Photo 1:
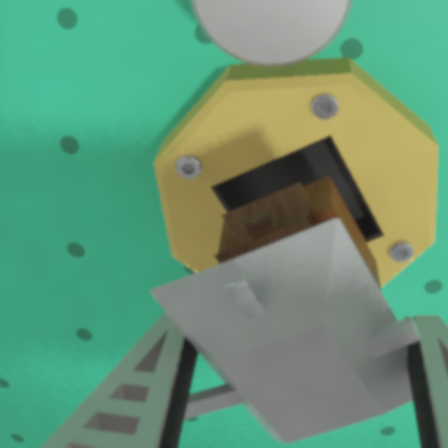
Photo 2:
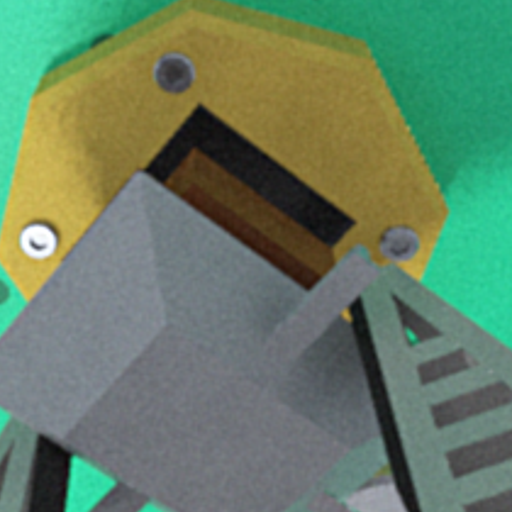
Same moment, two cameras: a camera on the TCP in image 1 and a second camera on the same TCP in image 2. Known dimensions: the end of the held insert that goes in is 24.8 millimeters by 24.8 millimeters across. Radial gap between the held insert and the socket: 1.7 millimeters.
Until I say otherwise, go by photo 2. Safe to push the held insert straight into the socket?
Yes. It's lined up and straight, so guide it straight in.

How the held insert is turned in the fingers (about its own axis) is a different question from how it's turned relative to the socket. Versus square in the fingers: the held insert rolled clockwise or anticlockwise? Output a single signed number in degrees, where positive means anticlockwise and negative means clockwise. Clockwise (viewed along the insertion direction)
27
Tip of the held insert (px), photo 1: (301, 238)
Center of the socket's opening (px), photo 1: (299, 212)
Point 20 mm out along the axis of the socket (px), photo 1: (299, 266)
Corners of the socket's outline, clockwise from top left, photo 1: (215, 188), (328, 139), (380, 234), (273, 276)
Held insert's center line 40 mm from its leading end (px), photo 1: (303, 372)
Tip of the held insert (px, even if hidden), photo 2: (209, 258)
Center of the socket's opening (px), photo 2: (215, 235)
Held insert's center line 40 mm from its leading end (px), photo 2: (206, 422)
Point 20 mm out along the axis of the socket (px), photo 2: (215, 300)
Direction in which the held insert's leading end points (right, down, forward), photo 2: [0.04, -0.44, 0.90]
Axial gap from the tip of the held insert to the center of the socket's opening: 9 mm
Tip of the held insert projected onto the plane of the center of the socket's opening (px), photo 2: (210, 231)
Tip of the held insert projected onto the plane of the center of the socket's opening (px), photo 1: (301, 216)

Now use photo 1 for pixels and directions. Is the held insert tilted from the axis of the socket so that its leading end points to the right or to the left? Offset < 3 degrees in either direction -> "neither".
neither

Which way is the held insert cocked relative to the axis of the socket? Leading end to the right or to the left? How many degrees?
0 degrees
